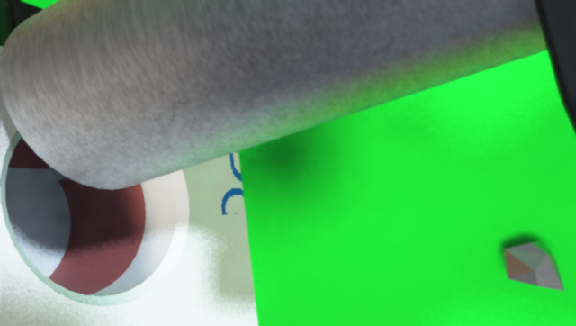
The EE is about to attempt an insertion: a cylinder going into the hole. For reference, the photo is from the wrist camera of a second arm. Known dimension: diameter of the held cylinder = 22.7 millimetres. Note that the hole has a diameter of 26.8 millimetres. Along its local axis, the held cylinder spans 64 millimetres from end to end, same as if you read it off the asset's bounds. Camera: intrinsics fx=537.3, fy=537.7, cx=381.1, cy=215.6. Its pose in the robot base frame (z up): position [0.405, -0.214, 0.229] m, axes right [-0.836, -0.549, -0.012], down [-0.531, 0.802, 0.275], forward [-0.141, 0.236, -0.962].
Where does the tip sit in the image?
(95, 102)
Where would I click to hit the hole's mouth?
(111, 199)
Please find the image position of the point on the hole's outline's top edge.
(80, 103)
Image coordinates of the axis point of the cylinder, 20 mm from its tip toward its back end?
(213, 50)
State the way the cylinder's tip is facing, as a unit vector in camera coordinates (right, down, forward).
[-0.88, 0.20, 0.42]
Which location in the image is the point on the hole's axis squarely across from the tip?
(138, 195)
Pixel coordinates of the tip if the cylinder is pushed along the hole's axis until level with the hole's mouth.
(68, 109)
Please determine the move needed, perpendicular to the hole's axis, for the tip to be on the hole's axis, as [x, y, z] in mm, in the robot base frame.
[-9.6, 8.6, -1.3]
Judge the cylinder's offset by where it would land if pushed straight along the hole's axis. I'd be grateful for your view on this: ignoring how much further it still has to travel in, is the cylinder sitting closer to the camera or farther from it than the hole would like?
closer
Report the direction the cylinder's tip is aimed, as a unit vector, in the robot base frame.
[0.57, 0.74, -0.34]
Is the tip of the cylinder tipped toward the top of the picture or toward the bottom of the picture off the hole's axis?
Down
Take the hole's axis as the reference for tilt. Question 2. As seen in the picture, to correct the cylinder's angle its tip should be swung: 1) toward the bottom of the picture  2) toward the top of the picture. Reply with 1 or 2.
2
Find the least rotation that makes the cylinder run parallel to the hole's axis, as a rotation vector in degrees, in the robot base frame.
[-2, -1, -6]
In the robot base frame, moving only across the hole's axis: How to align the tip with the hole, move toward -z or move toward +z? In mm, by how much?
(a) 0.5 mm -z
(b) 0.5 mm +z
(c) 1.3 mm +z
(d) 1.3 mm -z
d
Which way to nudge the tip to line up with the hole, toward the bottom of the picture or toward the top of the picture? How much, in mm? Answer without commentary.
Down, 12.8 mm
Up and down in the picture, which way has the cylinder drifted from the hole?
Up
